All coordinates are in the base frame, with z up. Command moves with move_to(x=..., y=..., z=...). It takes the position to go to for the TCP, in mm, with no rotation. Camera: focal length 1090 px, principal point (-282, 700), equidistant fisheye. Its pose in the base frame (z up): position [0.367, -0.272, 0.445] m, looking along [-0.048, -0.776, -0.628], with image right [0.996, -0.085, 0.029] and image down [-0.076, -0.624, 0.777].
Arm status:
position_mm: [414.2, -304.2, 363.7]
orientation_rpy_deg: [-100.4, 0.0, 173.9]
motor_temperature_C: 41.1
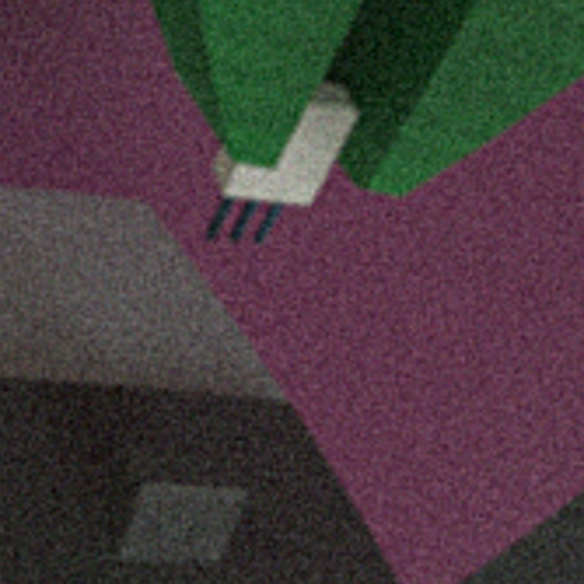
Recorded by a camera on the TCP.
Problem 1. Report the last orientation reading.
[-100.4, 0.0, 173.9]

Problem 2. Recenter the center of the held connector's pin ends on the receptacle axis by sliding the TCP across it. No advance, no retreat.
move_to(x=414.4, y=-304.2, z=369.1)
